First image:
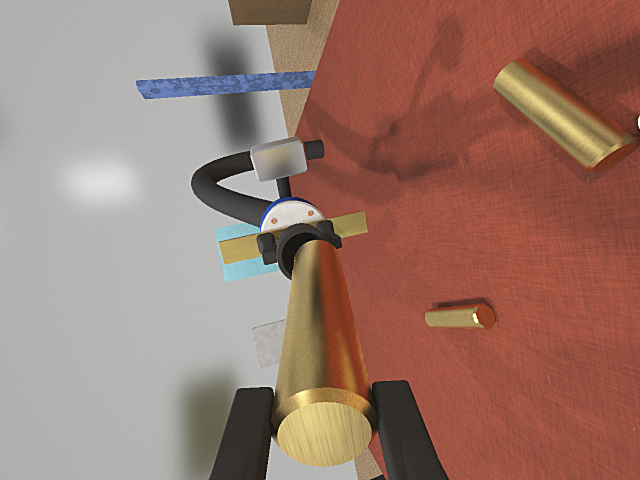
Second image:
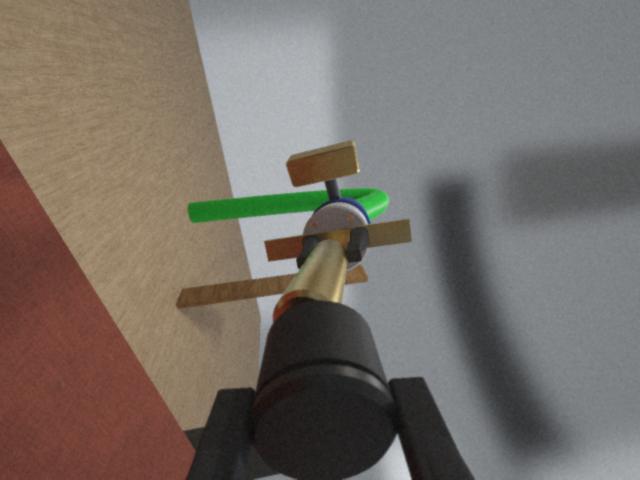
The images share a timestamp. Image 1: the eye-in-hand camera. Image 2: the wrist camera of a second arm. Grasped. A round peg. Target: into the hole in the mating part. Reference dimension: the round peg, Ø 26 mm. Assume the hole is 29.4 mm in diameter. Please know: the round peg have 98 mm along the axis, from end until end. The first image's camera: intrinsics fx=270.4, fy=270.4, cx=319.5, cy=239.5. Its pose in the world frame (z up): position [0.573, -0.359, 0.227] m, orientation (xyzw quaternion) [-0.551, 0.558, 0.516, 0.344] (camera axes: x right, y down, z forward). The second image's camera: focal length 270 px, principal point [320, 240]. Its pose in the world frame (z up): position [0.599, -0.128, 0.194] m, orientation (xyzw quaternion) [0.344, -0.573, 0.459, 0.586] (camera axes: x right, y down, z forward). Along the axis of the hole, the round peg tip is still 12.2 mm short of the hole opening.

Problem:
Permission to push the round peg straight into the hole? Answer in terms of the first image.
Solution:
Not yet. Tilt the round peg's rear end 7 degrees to the right and 11 degrees toward the top of the picture, pivoting on its tip. Shift the round peg 5.4 mm to the left. Then push it straight in.
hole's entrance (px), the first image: [305, 256]
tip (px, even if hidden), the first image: [317, 260]
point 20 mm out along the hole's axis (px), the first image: [309, 264]
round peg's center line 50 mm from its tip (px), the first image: [319, 312]
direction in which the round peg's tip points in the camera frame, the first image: [-0.03, -0.35, 0.94]
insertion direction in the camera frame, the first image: [-0.16, -0.16, 0.97]
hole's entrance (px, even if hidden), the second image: [319, 344]
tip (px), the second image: [304, 323]
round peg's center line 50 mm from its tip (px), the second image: [321, 278]
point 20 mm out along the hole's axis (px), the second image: [317, 309]
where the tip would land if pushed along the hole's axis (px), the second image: [303, 347]
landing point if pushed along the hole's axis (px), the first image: [314, 255]
